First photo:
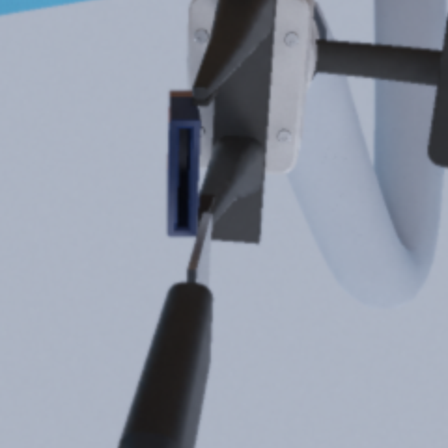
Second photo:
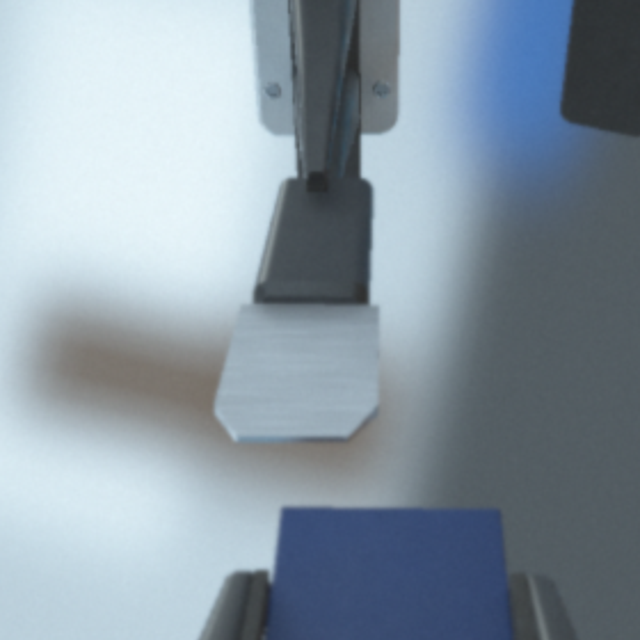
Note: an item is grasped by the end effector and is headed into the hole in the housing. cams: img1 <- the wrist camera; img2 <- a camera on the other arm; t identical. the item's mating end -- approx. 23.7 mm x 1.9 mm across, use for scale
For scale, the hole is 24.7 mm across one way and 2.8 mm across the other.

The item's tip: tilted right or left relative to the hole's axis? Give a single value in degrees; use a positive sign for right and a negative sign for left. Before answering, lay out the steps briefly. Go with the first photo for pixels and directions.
Tip at (208, 249)
50 mm back along its center line: (184, 347)
If it were straight, that would be at (221, 347)
The difference has a component of 36.1 px left
At about 5.41 px/mm, that's 36.1 / 5.41 = 6.7 mm
Its rear end leans asin(6.7 / 50) = 8° that way, so its tip points right
=> 8
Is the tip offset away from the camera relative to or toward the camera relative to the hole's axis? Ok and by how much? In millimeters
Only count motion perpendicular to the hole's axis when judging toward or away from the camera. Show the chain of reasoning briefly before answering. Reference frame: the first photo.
The first photo: tip at (208, 249), hole at (183, 180)
The second photo: tip at (292, 439), hole at (390, 525)
Let g be the gap along the axis, d the offset away from the first photo's camera, and s the offset to the right in the first photo
s ≈ 4.1 mm
In the first photo it looks 16.8 mm out along the axis: 0.29 g + 0.96 d - 0.03 s = 16.8
In the second photo it looks 11.7 mm out along the axis: 0.71 g + 0.09 d + 0.7 s = 11.7
Solving: g = 10.6 mm, d = 14.4 mm
=> Away, 14.4 mm
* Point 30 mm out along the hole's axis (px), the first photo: (186, 221)
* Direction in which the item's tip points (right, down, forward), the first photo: [0.16, -0.43, 0.89]
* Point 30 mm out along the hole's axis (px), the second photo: (391, 388)
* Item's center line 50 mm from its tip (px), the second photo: (313, 286)
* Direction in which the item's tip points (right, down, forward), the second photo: [-0.02, 0.52, -0.85]
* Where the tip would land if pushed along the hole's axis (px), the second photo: (285, 491)
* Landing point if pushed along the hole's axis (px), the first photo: (206, 234)
